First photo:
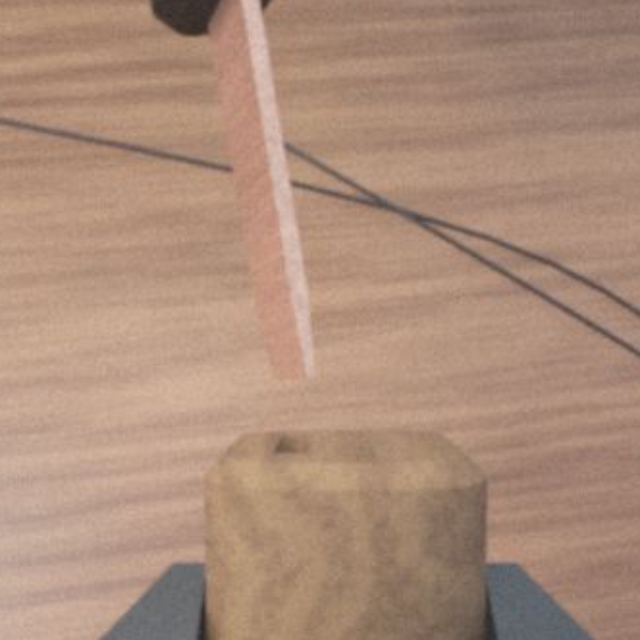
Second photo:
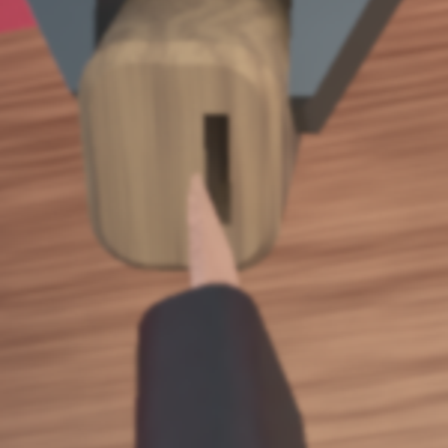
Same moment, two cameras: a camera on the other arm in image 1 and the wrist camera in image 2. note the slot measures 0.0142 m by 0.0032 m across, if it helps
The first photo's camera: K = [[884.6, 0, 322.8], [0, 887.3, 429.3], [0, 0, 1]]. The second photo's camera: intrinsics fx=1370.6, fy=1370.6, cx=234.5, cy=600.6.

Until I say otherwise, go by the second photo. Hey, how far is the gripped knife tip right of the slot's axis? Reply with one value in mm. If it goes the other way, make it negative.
1.1
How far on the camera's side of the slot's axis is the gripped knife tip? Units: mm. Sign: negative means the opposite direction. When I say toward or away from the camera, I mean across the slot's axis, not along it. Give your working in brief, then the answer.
The second photo: leading end at (212, 214), slot at (217, 170)
The first photo: leading end at (293, 378), slot at (293, 443)
Let g be the gap along the axis, d the offset away from the second photo's camera, and s the offset to the right in the second photo
s ≈ 1.1 mm
In the second photo it looks 5.0 mm out along the axis: 0.4 g + 0.92 d - 0.01 s = 5.0
In the first photo it looks 6.5 mm out along the axis: 0.99 g + 0.11 d + 0.04 s = 6.5
Solving: g = 6.2 mm, d = 2.7 mm
=> -2.7
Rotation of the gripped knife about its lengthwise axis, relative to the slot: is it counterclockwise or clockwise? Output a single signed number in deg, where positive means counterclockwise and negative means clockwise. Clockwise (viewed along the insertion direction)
19
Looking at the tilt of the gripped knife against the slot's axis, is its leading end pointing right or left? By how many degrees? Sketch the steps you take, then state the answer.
Leading end at (212, 214)
30 mm back along its center line: (220, 339)
If it were straight, that would be at (172, 335)
The difference has a component of 46.1 px right
At about 9.57 px/mm, that's 46.1 / 9.57 = 4.8 mm
Its tail end leans asin(4.8 / 30) = 9° that way, so its leading end points left
=> 9° left
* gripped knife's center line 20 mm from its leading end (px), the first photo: (259, 175)
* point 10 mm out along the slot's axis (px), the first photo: (293, 339)
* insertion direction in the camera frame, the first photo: [0.00, 0.99, 0.10]
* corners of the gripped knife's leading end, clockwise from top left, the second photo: (192, 174), (198, 172), (231, 253), (225, 255)
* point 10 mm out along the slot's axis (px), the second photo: (206, 204)
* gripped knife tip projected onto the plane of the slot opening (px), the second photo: (219, 194)
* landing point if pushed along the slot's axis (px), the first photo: (293, 440)
